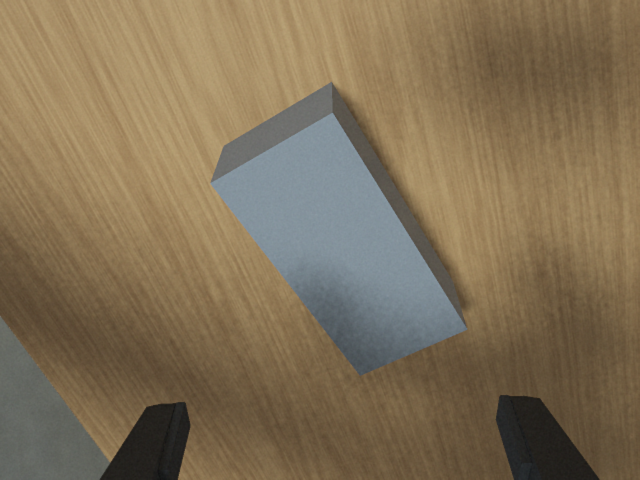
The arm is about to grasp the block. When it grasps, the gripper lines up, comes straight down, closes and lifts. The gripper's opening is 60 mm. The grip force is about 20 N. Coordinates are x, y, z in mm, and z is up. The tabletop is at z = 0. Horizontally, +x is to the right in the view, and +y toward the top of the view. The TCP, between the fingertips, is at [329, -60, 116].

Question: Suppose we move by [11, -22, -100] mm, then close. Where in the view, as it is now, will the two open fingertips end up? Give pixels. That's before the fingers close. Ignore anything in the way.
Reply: [279, 240] and [450, 235]

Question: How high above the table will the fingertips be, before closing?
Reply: 16 mm

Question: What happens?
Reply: A finger hits the block on the way in.

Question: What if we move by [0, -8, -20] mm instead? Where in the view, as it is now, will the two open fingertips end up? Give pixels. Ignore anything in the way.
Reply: [208, 372] and [469, 366]
